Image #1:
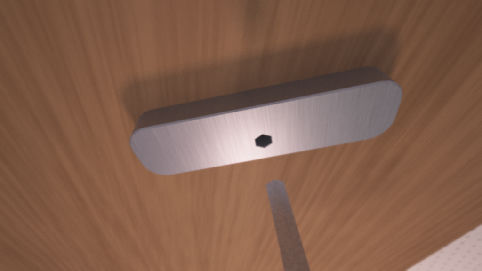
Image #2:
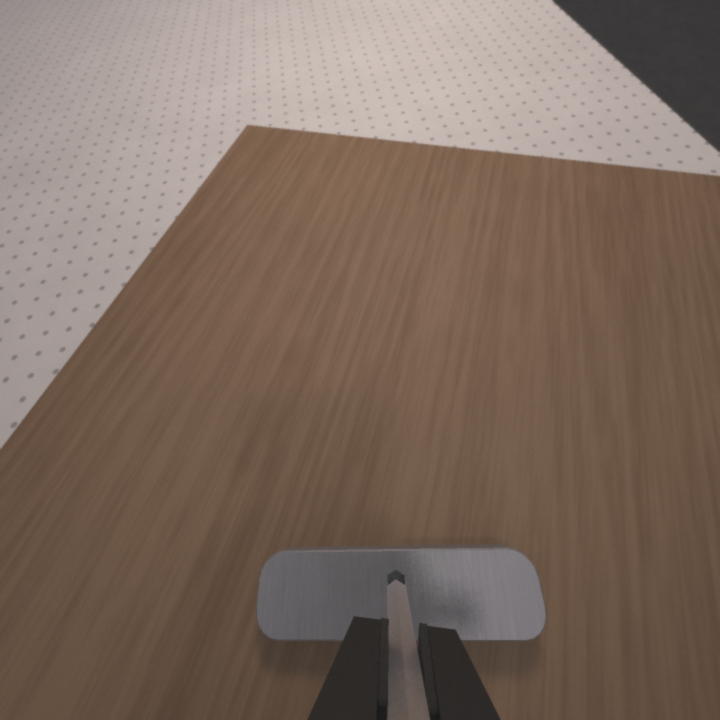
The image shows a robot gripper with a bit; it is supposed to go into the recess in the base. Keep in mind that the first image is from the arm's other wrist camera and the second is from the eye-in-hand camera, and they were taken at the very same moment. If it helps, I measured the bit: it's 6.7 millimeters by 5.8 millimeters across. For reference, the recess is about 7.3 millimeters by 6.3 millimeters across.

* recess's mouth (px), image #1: (263, 141)
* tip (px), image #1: (275, 185)
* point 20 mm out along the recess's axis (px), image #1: (272, 181)
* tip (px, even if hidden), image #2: (396, 591)
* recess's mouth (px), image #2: (396, 581)
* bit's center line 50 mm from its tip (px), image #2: (407, 701)
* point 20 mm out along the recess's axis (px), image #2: (398, 596)
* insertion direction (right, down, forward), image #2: [0.07, 0.43, 0.90]
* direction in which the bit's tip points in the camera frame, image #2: [0.08, 0.36, 0.93]
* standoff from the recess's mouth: 20.8 mm
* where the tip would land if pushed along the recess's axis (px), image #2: (394, 577)
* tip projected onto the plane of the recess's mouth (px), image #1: (265, 143)

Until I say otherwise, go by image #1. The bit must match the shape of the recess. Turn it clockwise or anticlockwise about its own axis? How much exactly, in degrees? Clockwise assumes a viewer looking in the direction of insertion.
clockwise, 1.7°

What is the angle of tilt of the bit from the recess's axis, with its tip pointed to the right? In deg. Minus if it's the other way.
-1.1

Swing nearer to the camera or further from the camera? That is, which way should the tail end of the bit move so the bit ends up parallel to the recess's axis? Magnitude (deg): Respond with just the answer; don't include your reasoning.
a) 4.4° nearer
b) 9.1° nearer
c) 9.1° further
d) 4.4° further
d

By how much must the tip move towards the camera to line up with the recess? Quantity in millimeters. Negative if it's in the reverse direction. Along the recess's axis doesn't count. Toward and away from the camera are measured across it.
+1.3

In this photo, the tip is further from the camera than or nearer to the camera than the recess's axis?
further

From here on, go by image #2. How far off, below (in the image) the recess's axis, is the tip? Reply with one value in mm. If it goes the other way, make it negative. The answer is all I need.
-1.3
